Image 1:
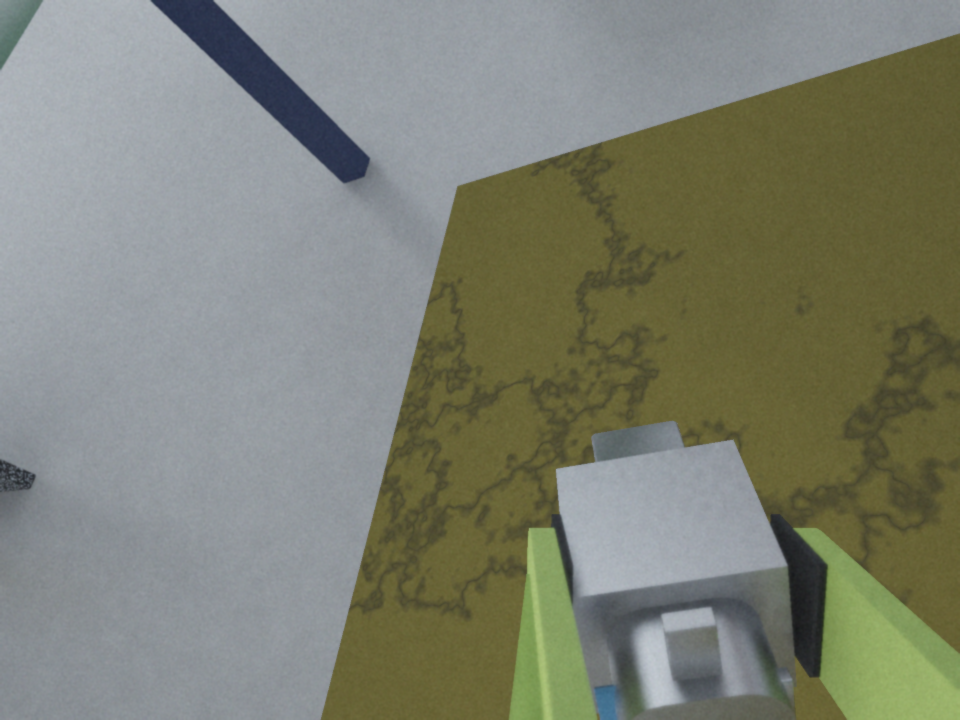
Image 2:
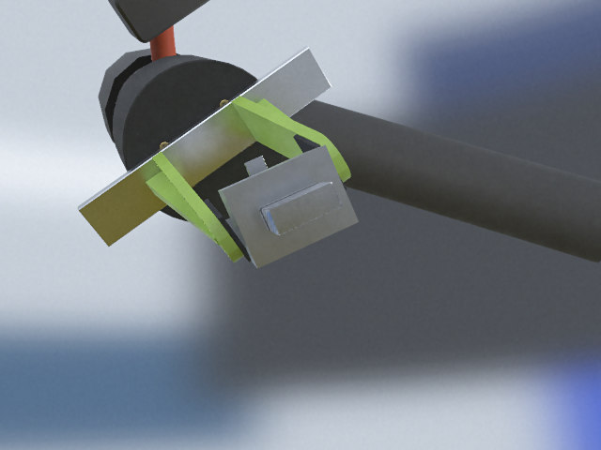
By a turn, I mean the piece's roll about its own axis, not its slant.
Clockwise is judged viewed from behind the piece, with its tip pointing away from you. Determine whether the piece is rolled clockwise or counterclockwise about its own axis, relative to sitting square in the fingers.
Counterclockwise

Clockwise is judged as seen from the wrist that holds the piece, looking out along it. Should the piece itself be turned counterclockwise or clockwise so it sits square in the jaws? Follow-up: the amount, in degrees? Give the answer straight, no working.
Clockwise, 12 degrees

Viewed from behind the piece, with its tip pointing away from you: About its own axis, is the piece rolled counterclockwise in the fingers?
Yes

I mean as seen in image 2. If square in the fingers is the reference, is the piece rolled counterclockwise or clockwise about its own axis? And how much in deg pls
Clockwise, 12 degrees
